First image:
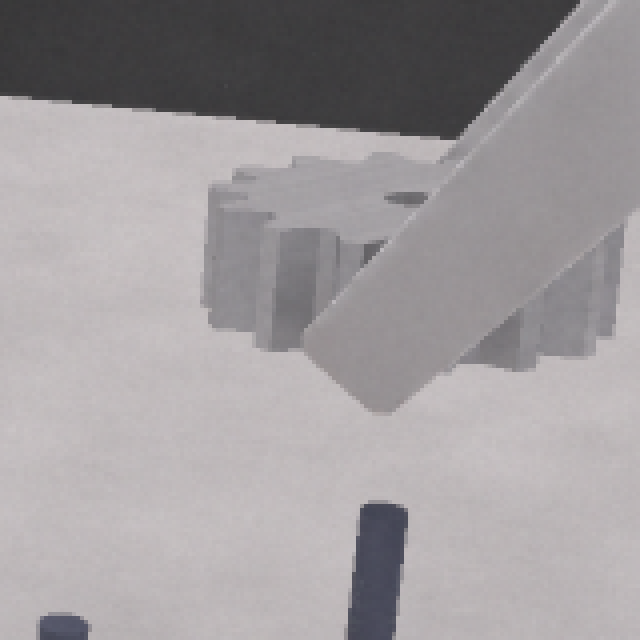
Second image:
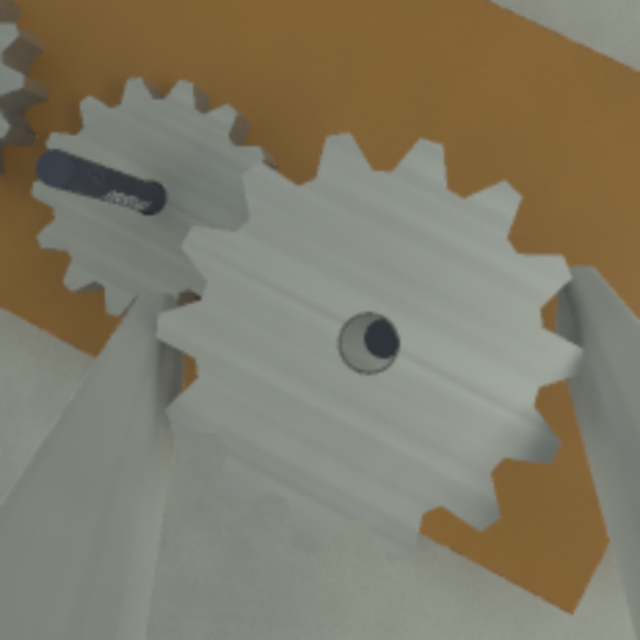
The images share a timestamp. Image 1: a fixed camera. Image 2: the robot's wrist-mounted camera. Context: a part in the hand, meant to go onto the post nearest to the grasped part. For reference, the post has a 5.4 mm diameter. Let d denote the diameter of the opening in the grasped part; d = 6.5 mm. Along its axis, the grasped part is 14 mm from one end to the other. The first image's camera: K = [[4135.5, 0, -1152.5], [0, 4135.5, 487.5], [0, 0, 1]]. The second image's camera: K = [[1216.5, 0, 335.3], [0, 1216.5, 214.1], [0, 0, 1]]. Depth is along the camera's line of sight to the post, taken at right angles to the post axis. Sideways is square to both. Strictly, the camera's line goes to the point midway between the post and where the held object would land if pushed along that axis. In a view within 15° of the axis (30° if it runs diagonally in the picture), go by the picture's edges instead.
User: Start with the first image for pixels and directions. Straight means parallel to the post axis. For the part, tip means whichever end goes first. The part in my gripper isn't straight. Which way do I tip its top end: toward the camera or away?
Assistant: Toward the camera.

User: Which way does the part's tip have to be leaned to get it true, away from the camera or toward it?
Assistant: Away
